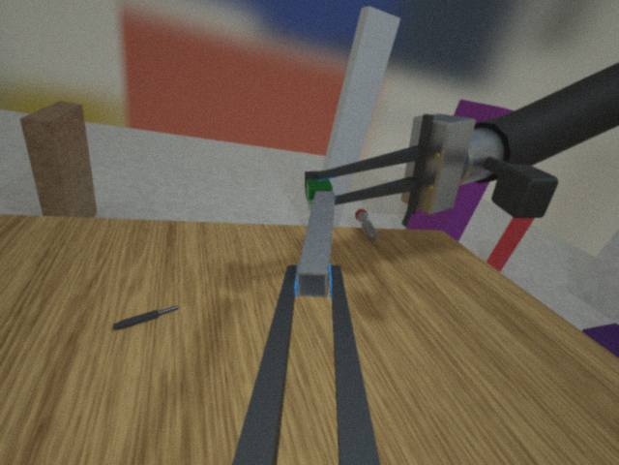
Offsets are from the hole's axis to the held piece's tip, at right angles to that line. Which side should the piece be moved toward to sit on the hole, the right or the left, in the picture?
left
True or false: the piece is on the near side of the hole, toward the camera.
True
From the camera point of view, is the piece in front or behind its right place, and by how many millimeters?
In front, 5 mm
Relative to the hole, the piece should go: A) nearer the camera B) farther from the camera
B
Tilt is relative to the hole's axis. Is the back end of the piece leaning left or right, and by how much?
Left, 11°
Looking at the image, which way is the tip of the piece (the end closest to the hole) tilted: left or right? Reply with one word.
right
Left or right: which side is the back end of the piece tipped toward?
Left
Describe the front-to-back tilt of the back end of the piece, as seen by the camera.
Leaning toward the camera
